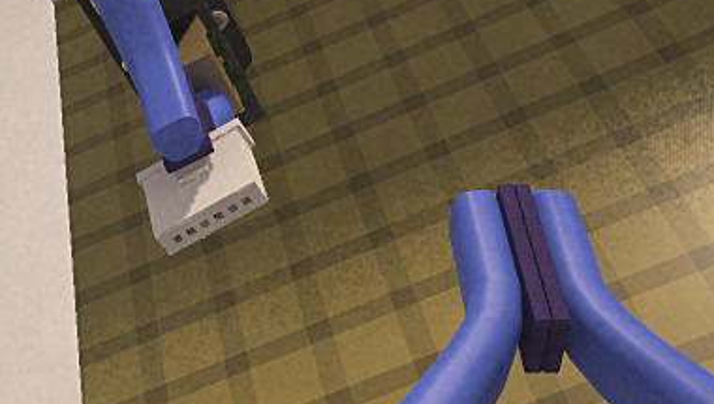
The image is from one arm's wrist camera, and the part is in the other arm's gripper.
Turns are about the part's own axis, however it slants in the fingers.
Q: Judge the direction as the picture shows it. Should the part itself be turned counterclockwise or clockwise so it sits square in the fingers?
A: Clockwise

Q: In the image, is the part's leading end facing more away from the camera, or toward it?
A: Toward
